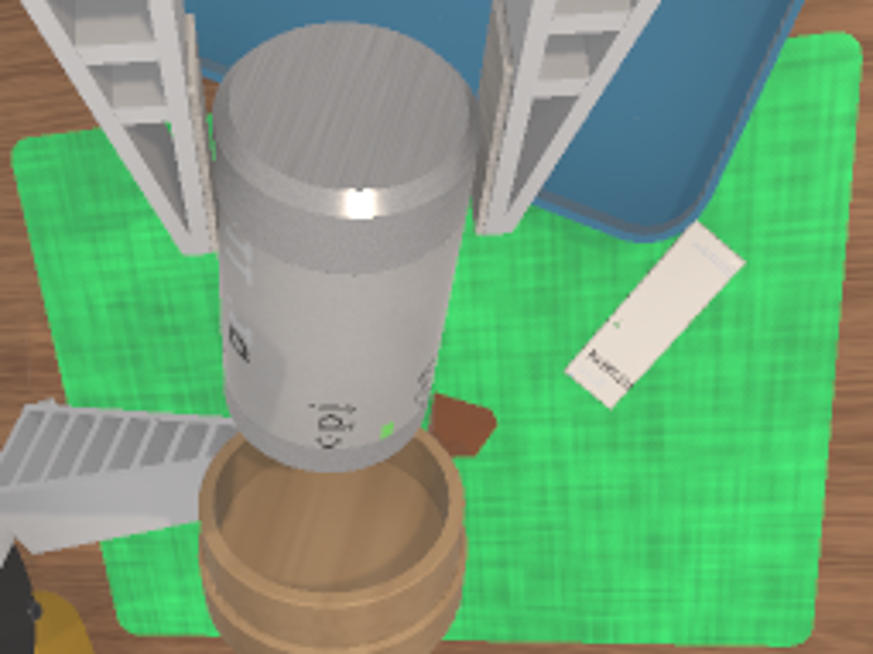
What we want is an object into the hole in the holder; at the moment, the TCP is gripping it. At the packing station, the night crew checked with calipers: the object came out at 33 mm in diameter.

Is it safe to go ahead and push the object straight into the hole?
Not yet. Tilt the object's back end 4° left and 7° farther from the camera, pivoting on its leading end. Shift the object 7.3 mm closer to the camera. Then guide it straight in.
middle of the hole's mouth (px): (330, 497)
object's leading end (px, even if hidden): (326, 395)
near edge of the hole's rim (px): (333, 593)
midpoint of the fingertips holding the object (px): (344, 210)
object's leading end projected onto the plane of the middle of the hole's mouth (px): (328, 464)
